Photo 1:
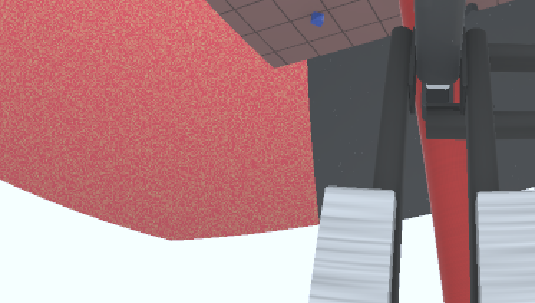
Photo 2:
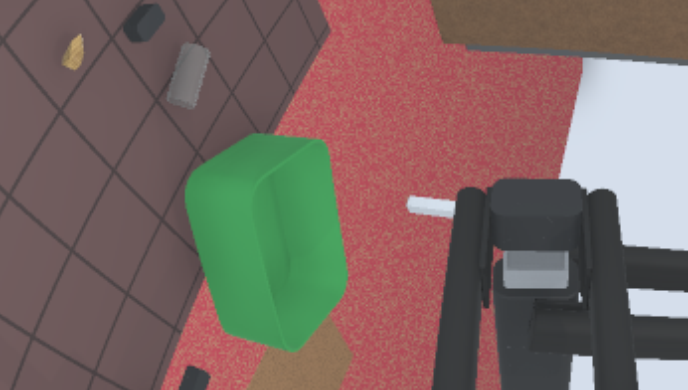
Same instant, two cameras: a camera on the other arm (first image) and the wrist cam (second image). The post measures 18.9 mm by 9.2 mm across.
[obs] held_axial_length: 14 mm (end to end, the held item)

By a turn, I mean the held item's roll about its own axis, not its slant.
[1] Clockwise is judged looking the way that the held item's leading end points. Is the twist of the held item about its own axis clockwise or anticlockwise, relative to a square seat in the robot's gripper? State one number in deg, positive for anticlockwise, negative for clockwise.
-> 0
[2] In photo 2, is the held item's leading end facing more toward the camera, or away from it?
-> away
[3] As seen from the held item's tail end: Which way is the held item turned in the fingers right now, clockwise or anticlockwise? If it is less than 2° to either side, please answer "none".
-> none
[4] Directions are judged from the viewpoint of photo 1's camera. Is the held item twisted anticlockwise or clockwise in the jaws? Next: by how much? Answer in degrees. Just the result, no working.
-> 0°
